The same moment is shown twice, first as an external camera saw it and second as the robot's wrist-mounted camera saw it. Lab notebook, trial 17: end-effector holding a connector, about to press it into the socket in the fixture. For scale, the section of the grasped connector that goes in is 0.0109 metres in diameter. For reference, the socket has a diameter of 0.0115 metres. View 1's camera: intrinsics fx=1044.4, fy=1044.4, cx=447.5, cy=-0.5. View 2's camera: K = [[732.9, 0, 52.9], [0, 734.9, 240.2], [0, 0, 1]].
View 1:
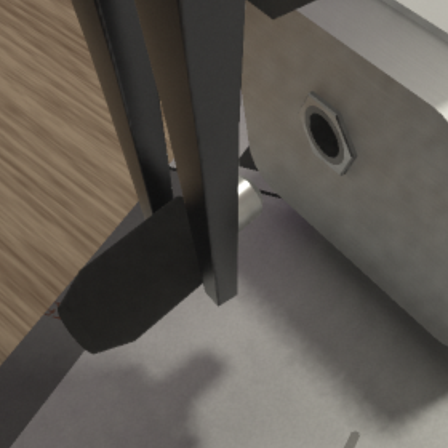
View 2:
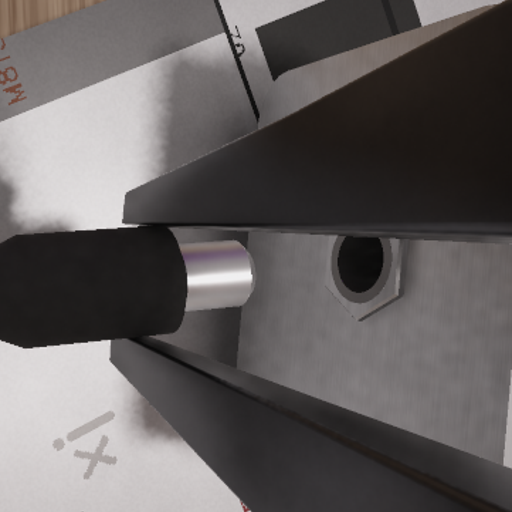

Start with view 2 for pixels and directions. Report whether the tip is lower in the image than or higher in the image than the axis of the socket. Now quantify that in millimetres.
4 mm lower

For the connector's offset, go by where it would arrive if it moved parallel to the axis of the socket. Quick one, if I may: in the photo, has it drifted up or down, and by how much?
Down, 4 mm

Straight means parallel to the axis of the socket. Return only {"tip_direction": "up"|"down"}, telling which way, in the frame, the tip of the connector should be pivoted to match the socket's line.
{"tip_direction": "down"}

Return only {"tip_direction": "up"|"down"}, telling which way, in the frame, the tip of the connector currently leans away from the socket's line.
{"tip_direction": "up"}

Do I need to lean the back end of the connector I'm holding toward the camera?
Yes.

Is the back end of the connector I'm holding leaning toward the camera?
No.

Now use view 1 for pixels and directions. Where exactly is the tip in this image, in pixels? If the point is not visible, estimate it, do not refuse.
(250, 190)

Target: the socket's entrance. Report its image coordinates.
(324, 135)

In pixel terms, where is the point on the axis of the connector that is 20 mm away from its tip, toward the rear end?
(178, 248)

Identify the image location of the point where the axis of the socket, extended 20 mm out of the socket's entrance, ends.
(250, 175)

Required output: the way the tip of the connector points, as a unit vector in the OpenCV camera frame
[0.62, -0.48, 0.61]

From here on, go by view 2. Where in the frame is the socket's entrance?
(359, 259)

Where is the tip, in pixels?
(244, 272)

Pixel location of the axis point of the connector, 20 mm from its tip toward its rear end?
(129, 282)

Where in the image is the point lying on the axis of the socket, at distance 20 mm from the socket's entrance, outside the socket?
(259, 250)

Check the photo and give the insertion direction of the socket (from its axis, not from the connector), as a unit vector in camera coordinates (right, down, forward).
[0.95, 0.09, 0.29]

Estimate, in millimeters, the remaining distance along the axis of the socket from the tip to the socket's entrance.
23 mm

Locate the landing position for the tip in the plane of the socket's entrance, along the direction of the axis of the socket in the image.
(358, 281)

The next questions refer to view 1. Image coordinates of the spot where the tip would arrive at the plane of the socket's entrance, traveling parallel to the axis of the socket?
(334, 143)
